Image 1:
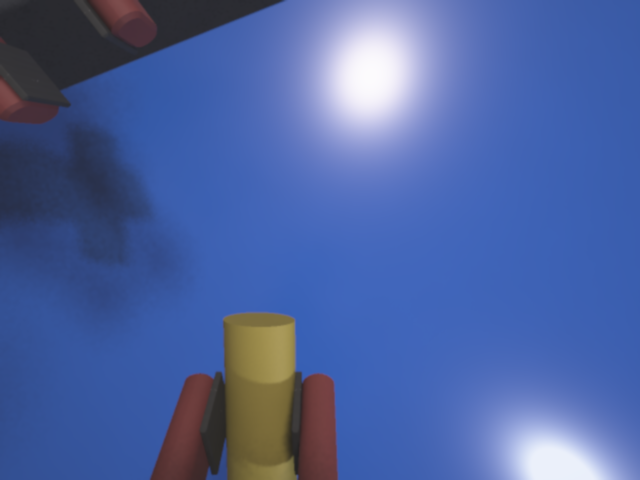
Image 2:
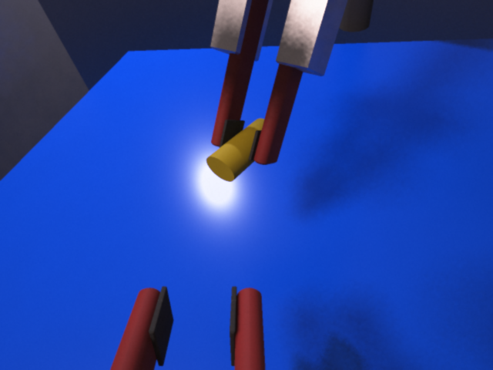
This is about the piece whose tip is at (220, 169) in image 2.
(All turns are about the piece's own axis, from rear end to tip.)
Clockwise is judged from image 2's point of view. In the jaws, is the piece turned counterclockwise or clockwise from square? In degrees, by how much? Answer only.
clockwise, 15.1°
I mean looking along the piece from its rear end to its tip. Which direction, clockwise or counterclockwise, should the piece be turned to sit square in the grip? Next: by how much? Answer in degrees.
clockwise, 15.1°
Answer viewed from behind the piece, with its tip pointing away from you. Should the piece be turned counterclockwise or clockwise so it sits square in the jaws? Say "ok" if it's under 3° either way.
clockwise
